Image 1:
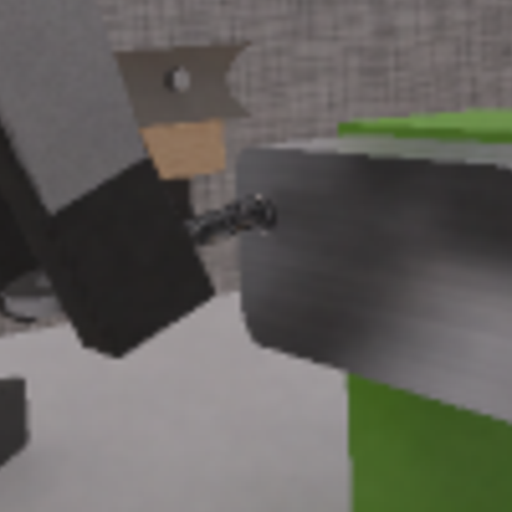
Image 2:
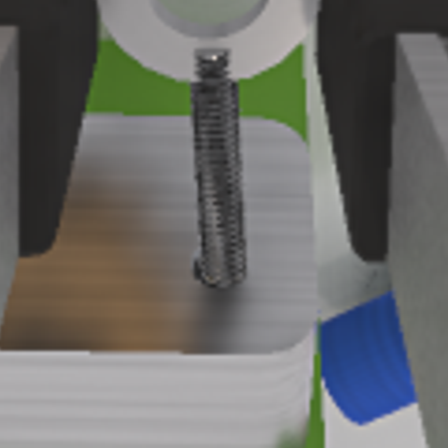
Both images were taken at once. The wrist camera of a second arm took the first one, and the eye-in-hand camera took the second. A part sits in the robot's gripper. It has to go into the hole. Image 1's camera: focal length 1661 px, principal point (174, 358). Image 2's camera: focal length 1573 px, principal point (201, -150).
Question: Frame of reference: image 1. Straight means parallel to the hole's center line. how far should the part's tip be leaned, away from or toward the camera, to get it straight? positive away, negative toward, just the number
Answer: -2°
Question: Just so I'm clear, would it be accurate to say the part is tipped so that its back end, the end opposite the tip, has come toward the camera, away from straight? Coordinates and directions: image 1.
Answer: Yes
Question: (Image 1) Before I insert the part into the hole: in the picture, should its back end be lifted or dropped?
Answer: Lifted
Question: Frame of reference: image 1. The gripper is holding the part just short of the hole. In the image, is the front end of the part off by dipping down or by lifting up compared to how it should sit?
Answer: up
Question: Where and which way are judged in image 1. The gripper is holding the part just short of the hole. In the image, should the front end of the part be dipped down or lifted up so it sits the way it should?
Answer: down
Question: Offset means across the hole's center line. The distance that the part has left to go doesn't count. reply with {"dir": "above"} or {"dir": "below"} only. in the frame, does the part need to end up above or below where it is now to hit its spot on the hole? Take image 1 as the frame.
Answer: {"dir": "below"}
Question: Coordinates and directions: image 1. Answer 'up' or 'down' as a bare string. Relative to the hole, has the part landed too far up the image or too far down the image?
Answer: up
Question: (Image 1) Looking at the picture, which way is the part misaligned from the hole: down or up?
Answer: Up
